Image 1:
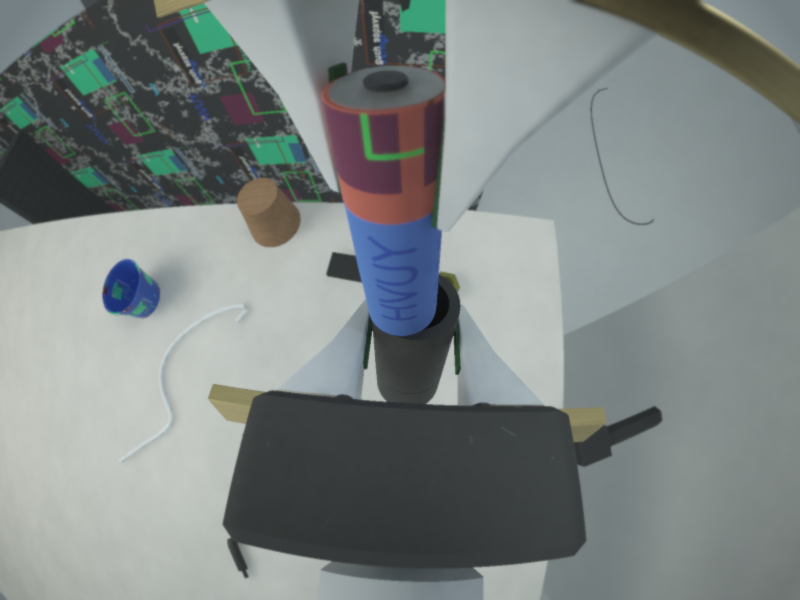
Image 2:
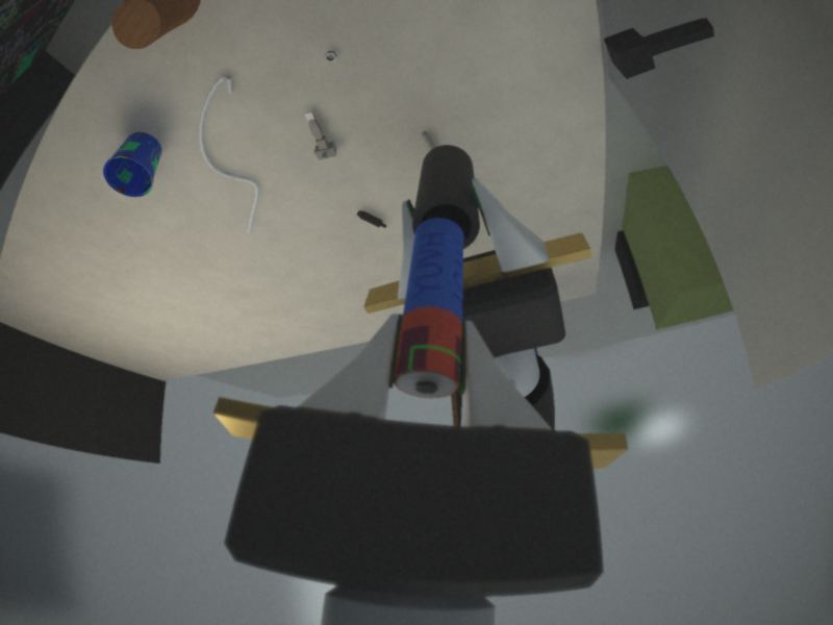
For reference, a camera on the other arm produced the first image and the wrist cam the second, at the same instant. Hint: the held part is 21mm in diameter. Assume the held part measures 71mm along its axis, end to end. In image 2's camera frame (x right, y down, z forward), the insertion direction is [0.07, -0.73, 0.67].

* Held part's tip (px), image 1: (402, 306)
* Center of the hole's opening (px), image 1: (415, 301)
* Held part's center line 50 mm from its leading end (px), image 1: (392, 176)
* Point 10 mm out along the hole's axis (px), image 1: (418, 281)
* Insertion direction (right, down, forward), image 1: [-0.03, 0.59, 0.80]
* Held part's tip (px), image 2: (439, 236)
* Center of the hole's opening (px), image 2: (446, 226)
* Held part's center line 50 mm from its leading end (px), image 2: (431, 332)
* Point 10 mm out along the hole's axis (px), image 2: (445, 239)
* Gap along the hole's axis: 1 mm
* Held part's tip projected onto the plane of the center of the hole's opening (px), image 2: (439, 234)
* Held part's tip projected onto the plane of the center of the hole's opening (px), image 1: (402, 308)

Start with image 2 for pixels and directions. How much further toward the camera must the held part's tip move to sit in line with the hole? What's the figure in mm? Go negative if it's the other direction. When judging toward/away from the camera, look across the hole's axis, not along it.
5

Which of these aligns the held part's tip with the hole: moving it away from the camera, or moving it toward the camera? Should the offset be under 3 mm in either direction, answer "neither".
Toward

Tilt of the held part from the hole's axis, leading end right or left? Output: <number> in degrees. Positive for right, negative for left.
1

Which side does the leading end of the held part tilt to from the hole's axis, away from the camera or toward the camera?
Toward

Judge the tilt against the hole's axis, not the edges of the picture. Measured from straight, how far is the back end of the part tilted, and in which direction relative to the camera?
7°, away from the camera

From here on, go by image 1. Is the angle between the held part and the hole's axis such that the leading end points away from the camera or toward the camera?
Away

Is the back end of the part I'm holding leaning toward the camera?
Yes.
